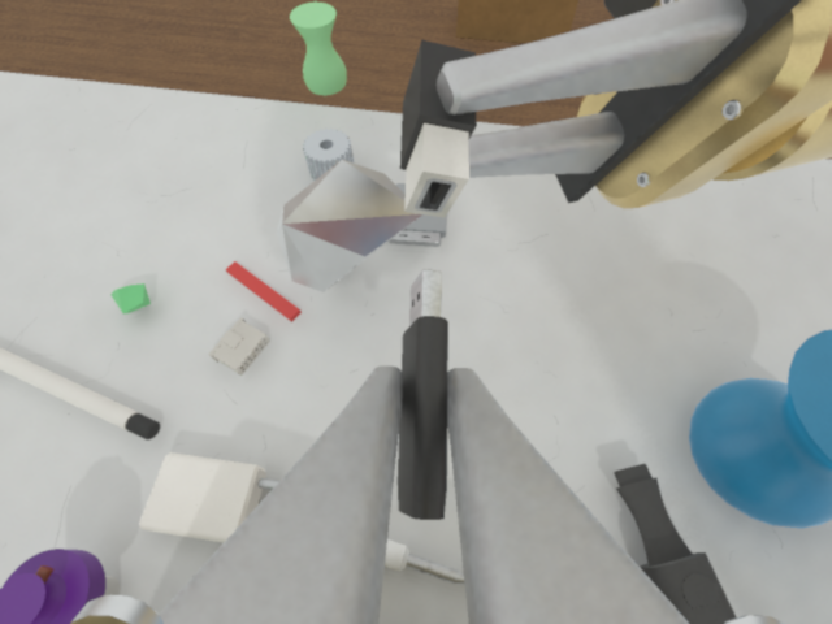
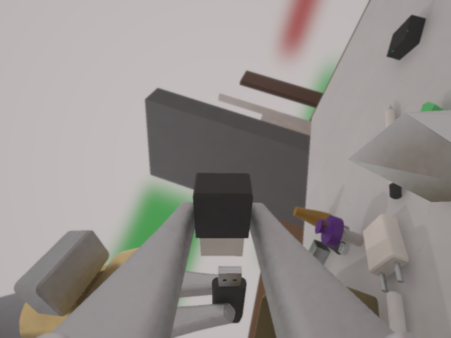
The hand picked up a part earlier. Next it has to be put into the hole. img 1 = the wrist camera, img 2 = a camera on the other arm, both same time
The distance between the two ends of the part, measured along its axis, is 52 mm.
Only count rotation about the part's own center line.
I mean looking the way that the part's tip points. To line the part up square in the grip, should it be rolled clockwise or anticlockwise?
anticlockwise
